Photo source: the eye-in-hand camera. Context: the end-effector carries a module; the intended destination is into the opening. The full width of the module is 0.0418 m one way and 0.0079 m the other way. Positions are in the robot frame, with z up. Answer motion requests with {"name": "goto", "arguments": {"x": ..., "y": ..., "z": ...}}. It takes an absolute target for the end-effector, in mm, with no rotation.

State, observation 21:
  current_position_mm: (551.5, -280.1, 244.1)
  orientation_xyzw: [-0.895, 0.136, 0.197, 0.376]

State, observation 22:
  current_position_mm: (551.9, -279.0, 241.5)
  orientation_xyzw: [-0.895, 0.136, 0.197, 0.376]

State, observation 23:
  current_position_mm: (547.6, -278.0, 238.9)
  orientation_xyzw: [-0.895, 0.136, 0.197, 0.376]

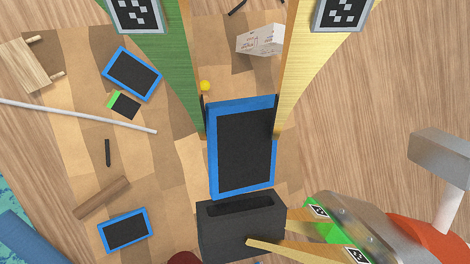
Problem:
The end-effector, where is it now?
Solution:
(547.6, -278.0, 238.9)
